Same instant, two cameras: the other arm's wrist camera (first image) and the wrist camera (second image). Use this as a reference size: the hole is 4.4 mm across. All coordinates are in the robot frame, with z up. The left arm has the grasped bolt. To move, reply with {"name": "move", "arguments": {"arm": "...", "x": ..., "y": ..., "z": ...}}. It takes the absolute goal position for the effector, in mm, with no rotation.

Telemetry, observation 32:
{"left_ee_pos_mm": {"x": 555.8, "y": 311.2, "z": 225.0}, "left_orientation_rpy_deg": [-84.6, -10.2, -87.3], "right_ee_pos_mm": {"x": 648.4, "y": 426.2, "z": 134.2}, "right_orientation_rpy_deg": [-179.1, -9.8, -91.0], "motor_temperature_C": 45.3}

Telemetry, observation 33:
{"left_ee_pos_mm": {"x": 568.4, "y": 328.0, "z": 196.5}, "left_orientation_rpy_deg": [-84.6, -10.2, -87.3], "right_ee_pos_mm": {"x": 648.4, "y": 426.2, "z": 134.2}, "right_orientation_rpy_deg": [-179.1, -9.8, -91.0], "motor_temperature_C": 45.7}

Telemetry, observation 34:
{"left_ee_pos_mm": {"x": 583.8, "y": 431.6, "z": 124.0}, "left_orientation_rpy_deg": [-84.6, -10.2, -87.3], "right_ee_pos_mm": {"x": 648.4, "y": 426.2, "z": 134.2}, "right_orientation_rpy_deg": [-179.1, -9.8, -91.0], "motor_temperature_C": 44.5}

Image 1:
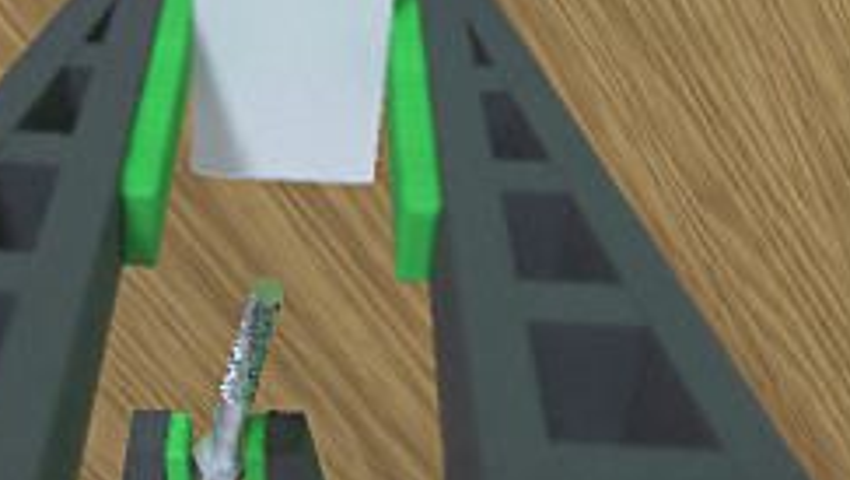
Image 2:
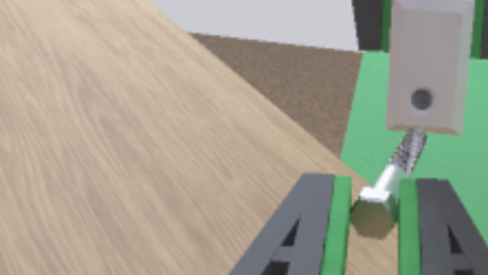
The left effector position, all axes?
{"x": 583.8, "y": 431.6, "z": 124.0}
